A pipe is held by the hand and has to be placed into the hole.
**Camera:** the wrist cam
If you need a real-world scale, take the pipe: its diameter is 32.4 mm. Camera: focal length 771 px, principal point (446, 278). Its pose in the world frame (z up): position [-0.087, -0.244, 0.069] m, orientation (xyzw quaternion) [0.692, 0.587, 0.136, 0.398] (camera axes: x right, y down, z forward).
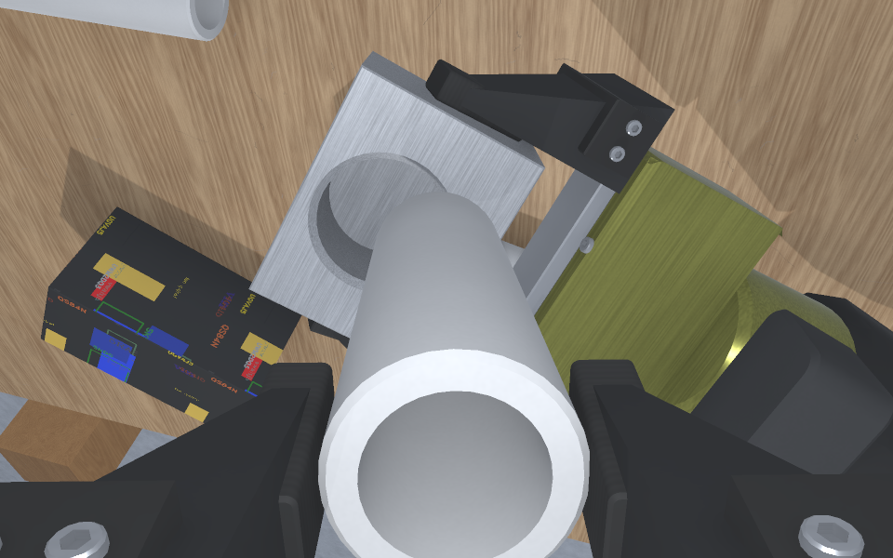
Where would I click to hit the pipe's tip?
(437, 254)
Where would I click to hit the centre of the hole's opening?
(381, 225)
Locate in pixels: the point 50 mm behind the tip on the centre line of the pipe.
(442, 315)
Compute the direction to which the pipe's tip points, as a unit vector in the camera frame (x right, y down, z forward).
[-0.03, -0.27, 0.96]
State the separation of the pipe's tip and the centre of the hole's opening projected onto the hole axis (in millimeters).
8.3 mm
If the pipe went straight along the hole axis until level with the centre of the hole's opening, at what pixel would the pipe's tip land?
(437, 243)
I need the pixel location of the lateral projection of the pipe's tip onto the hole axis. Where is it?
(379, 235)
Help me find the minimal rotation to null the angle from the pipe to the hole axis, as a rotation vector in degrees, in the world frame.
[3, 5, -1]
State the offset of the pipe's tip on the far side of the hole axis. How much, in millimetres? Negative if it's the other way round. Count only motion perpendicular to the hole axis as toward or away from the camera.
+3.4
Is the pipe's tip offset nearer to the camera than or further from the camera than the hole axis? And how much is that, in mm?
further, 3.4 mm
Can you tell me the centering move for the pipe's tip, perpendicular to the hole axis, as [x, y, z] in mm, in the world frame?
[-8.7, -12.7, 2.1]
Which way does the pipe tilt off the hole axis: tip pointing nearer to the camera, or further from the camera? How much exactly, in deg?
further, 6.2°
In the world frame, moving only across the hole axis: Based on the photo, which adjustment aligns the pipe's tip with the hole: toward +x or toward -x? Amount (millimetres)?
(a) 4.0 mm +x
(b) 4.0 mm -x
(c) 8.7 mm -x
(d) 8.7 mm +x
c
